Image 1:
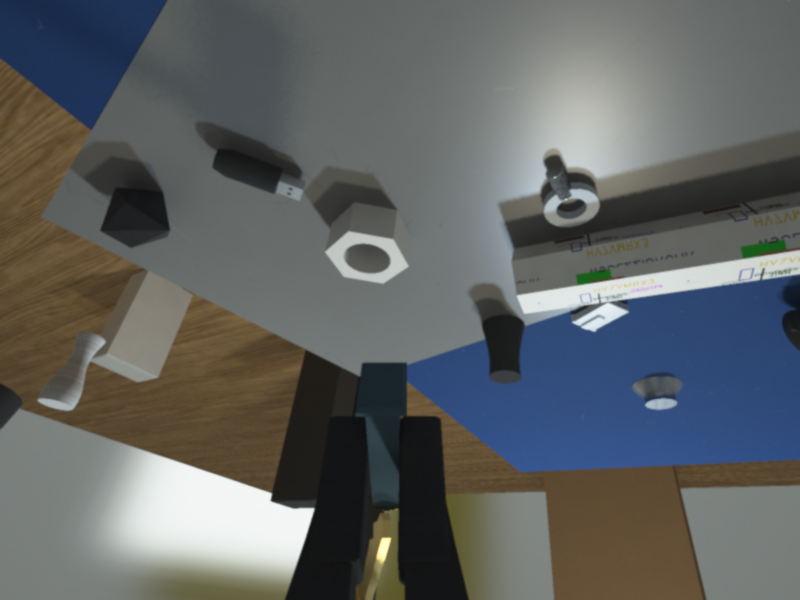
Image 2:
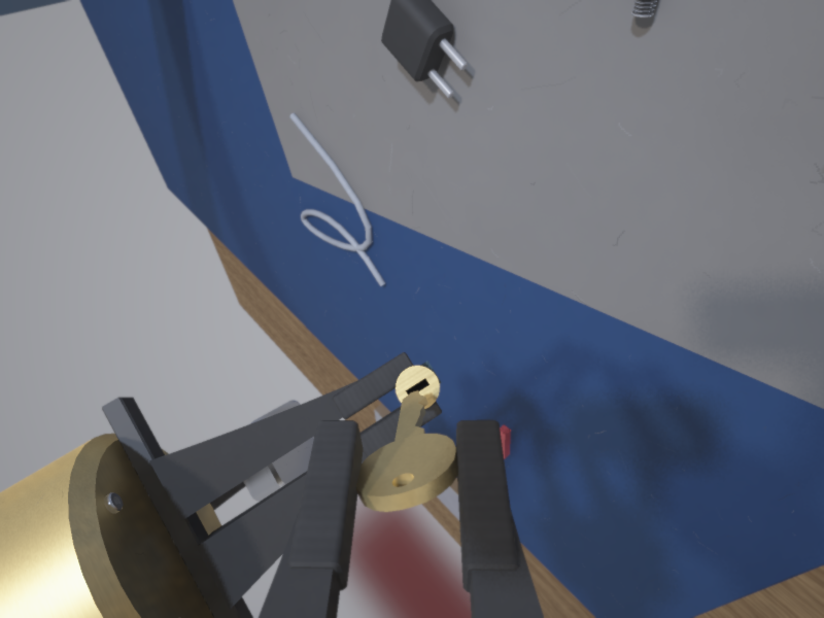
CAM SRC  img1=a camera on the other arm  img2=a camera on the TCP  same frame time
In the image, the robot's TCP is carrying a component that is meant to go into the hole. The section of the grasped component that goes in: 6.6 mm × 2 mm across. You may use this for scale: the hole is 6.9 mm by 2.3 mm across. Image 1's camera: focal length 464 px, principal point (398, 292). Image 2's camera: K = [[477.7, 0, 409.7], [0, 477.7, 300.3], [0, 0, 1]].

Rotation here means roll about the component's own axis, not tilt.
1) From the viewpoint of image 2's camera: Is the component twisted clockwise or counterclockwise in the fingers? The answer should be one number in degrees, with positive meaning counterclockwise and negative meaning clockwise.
16
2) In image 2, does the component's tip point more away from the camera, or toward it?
away
